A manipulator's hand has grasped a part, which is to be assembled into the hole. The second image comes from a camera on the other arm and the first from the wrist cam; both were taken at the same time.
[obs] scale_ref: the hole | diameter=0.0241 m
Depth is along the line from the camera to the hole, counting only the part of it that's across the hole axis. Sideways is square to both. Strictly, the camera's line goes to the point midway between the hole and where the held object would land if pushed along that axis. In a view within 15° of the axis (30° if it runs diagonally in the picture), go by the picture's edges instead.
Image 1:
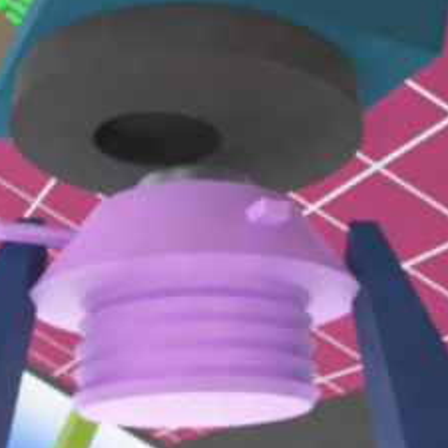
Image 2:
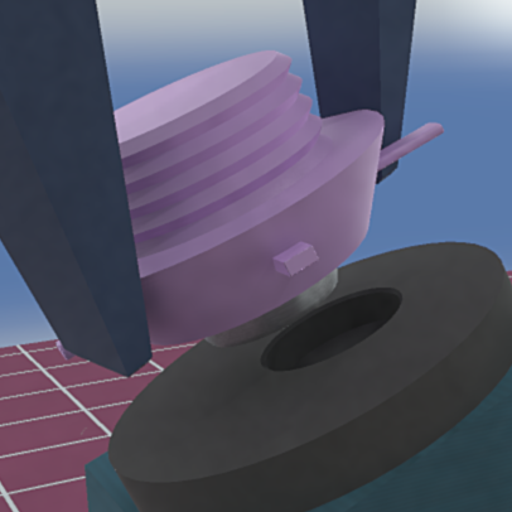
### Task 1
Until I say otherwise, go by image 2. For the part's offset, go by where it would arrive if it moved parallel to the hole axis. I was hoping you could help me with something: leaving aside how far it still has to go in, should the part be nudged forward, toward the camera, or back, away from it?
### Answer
back

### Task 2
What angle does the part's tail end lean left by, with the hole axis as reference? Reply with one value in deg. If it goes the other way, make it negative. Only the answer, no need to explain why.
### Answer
+1

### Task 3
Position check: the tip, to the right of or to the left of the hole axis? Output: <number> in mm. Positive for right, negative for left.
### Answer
-7

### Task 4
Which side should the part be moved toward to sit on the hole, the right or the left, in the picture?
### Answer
right

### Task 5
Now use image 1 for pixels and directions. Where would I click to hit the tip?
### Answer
[195, 188]

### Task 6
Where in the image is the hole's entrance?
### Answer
[157, 141]

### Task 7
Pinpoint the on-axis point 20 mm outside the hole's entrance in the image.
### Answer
[151, 247]

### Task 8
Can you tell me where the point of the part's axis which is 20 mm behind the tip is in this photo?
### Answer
[196, 301]

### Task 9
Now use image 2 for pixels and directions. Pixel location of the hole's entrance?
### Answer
[331, 327]

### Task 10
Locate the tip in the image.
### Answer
[274, 307]

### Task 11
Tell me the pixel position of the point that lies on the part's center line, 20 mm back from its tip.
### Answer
[215, 198]

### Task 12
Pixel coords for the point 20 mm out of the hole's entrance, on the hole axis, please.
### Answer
[279, 222]

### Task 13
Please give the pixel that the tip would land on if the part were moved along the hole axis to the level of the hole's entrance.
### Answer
[298, 353]

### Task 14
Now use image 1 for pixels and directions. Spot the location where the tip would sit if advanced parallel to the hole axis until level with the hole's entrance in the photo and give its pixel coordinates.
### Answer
[196, 144]
